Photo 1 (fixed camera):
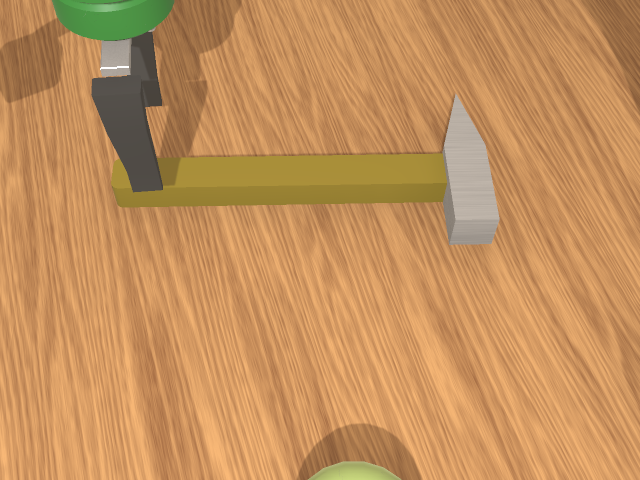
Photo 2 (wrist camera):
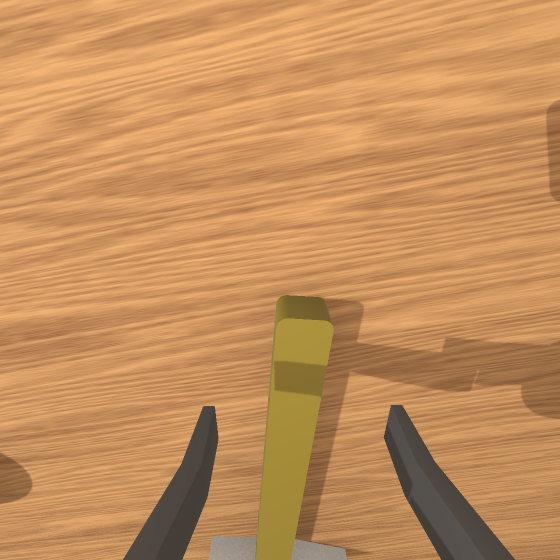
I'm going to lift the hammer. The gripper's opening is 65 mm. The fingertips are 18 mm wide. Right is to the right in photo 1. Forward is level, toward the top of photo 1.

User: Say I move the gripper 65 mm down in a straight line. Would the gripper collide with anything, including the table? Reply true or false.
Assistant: true
